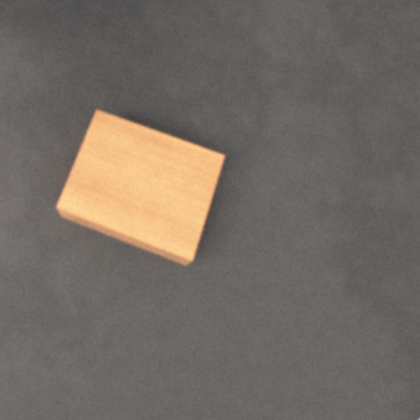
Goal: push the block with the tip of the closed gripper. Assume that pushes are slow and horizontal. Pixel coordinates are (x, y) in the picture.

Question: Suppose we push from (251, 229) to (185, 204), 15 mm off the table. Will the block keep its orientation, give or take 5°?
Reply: Yes.
